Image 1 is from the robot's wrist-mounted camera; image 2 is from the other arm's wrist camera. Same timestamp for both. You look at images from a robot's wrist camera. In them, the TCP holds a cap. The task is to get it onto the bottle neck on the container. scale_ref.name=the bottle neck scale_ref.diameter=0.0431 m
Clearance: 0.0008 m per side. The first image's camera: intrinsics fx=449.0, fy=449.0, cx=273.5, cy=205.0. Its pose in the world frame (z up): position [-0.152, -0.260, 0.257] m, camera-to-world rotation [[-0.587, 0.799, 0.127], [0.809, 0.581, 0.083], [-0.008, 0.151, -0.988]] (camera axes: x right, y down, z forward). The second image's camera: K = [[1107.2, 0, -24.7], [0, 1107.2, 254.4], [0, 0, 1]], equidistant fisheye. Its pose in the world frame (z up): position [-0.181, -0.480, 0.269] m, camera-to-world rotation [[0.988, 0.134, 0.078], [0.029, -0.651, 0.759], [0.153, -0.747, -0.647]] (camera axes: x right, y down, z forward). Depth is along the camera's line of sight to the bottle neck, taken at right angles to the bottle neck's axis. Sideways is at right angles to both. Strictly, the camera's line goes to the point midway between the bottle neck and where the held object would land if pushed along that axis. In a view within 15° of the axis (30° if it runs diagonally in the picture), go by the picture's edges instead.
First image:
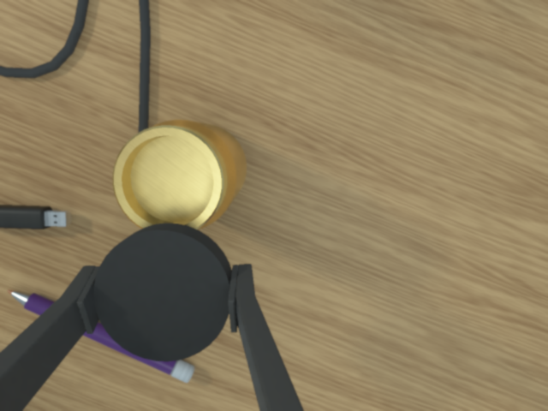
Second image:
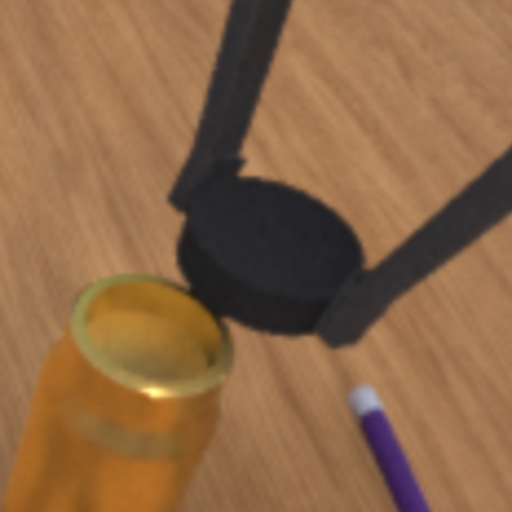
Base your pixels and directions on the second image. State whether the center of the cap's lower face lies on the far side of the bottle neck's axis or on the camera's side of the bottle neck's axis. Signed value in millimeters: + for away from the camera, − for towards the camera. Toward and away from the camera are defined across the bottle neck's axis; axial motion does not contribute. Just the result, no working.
34.1
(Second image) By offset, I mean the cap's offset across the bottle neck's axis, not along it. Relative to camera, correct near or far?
Near
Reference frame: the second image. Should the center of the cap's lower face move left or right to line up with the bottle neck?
Left
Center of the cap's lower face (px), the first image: [170, 285]
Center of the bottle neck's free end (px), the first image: [167, 182]
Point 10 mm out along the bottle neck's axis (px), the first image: [160, 185]
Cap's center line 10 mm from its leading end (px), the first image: [164, 294]
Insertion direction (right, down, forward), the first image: [0.01, -0.15, 0.99]
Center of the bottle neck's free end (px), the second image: [154, 329]
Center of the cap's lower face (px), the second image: [262, 272]
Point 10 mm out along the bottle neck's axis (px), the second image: [165, 300]
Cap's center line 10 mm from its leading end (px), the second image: [274, 244]
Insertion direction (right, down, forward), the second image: [-0.15, 0.75, 0.65]
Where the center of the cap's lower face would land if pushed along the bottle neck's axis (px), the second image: [258, 281]
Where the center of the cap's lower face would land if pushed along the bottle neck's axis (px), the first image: [172, 282]
